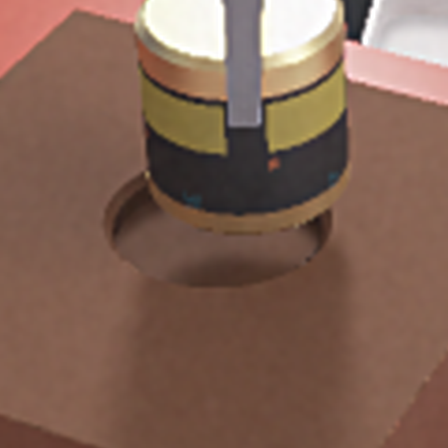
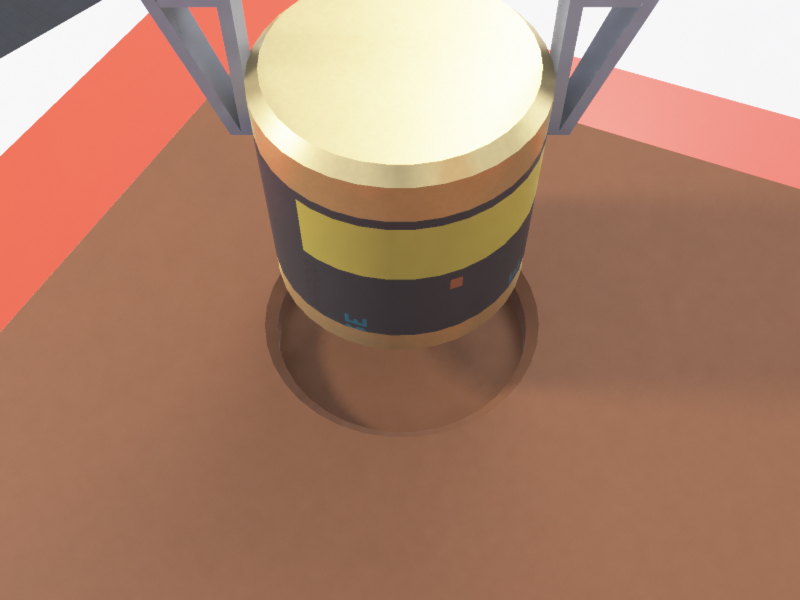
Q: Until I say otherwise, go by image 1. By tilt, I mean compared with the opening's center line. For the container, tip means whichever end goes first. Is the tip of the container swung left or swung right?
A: It's swung right.

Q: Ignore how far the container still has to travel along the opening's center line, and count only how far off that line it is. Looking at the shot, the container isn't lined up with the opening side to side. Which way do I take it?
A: Left
